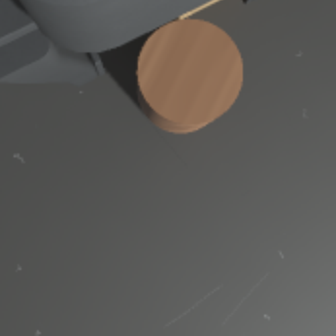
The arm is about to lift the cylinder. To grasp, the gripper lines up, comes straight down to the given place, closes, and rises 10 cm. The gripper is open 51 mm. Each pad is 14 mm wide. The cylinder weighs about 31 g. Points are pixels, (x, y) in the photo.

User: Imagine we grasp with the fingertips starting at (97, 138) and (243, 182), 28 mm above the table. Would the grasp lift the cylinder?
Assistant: No.
